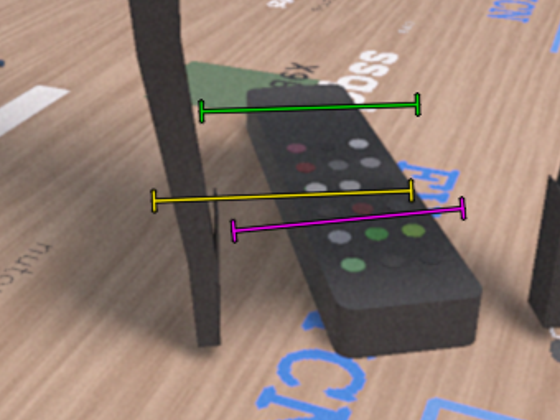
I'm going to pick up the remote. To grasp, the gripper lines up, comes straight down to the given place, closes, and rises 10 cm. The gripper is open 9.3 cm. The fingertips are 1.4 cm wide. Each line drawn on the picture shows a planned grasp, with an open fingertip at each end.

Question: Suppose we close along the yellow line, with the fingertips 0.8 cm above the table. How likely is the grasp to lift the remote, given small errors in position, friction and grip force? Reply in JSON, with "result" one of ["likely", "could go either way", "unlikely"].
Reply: {"result": "likely"}
